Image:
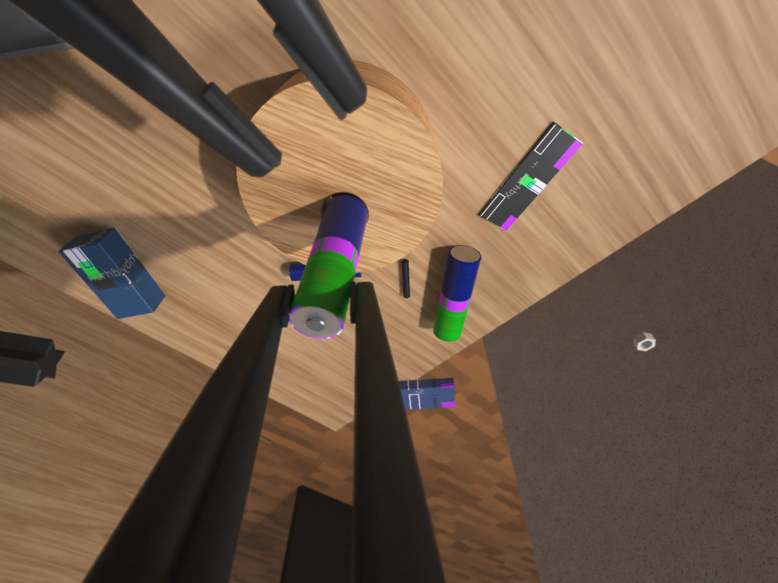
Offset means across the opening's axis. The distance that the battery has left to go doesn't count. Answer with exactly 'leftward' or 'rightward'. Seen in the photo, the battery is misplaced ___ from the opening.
rightward
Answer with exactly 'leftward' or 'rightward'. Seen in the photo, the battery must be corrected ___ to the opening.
leftward
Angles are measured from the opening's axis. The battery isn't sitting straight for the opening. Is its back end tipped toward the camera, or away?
Away
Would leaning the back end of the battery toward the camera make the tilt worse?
No
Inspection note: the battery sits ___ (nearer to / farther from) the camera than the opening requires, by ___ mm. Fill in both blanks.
Nearer to, 2 mm
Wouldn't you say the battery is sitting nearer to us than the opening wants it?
Yes
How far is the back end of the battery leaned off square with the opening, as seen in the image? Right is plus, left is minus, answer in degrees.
-3°
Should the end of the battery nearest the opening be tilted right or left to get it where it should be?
left
